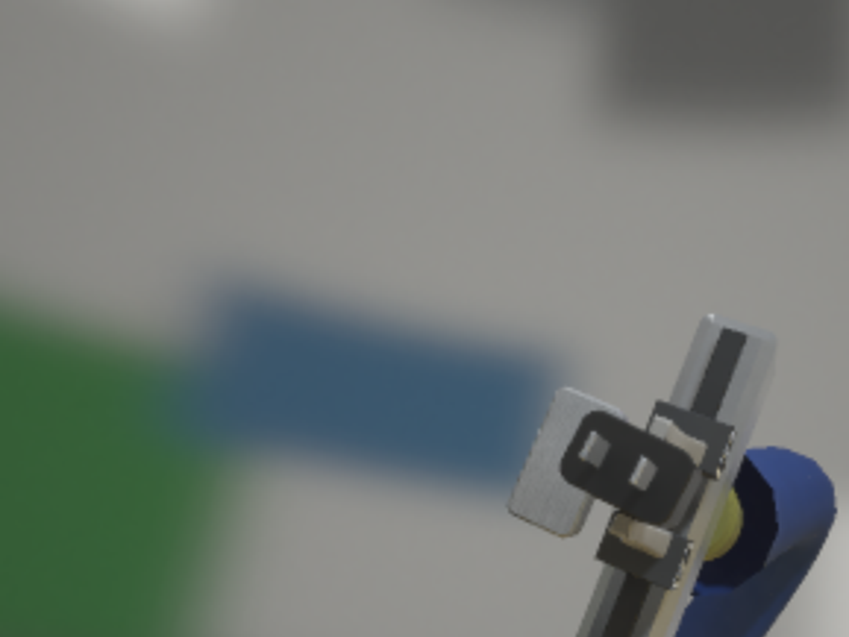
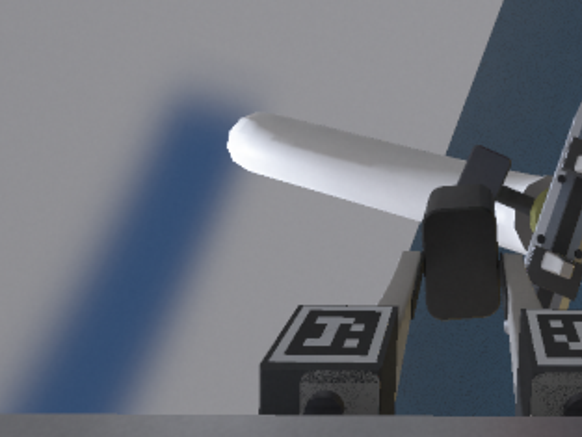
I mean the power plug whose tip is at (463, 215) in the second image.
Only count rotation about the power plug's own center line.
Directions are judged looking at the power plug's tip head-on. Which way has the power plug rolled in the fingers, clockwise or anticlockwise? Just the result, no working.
clockwise

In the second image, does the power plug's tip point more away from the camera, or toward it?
away
